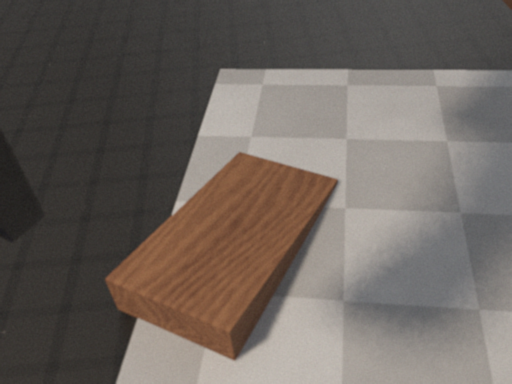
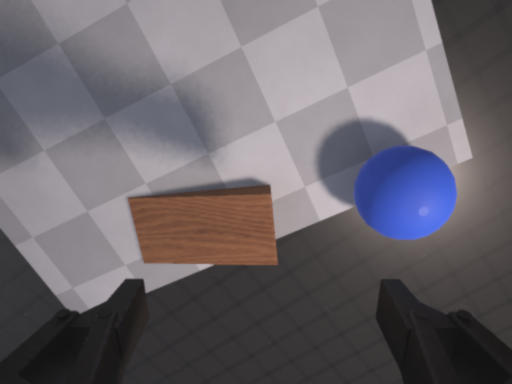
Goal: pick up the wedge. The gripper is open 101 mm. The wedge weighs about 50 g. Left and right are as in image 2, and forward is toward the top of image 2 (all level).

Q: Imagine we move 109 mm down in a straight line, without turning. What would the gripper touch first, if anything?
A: The ball
